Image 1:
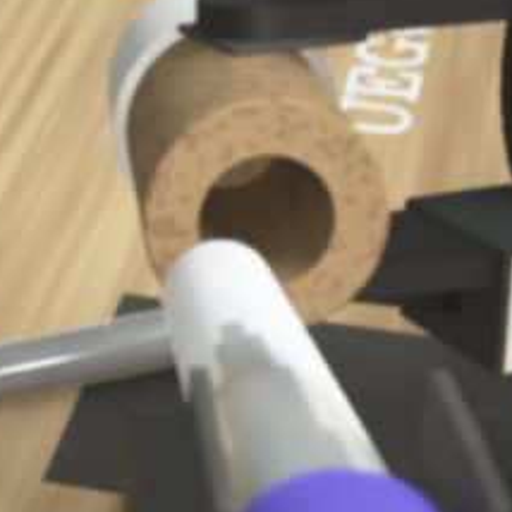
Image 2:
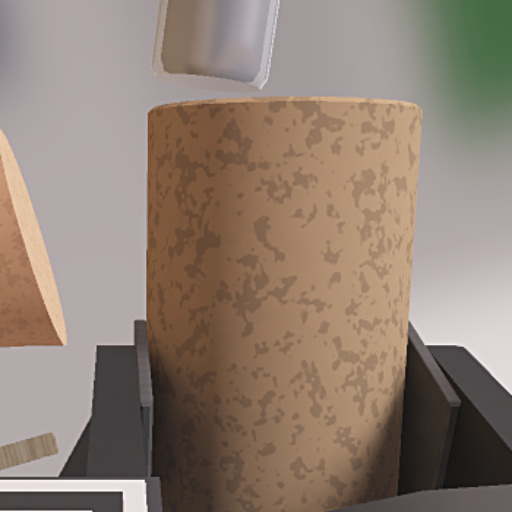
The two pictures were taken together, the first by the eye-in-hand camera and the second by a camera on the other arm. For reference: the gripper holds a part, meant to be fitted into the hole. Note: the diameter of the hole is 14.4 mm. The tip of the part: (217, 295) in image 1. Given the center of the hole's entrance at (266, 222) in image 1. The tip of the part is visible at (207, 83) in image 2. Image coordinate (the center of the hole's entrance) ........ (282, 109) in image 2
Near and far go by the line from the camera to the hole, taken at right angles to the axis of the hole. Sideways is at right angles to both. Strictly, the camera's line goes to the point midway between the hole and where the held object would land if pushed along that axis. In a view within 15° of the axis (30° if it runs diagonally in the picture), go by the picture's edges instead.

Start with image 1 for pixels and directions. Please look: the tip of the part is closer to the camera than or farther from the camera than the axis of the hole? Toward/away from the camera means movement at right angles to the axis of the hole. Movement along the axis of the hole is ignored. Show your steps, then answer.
Image 1: tip at (217, 295), hole at (266, 222)
Image 2: tip at (207, 83), hole at (282, 109)
Let g be the gap along the axis, d the offset away from image 1's camera, and s the offset to the right in image 1
s ≈ -7.2 mm
In image 1 it looks 4.8 mm out along the axis: 0.32 g + 0.95 d + 0.06 s = 4.8
In image 2 it looks 2.5 mm out along the axis: 1.0 g + 0.04 d + 0.07 s = 2.5
Solving: g = 2.8 mm, d = 4.6 mm
Answer: Farther
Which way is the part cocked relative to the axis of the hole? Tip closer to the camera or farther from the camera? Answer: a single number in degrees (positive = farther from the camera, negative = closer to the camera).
7
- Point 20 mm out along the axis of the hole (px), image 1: (293, 286)
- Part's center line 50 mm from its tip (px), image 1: (277, 441)
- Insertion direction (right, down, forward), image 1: [-0.02, -0.44, 0.90]
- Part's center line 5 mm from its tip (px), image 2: (214, 31)
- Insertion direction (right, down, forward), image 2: [0.00, 0.98, 0.21]
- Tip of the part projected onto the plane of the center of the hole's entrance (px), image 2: (206, 113)
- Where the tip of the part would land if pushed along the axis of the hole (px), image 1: (215, 286)
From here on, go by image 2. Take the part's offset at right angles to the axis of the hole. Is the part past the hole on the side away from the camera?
Yes
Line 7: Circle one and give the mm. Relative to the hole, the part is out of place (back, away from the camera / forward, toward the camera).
Back, away from the camera, 4.4 mm
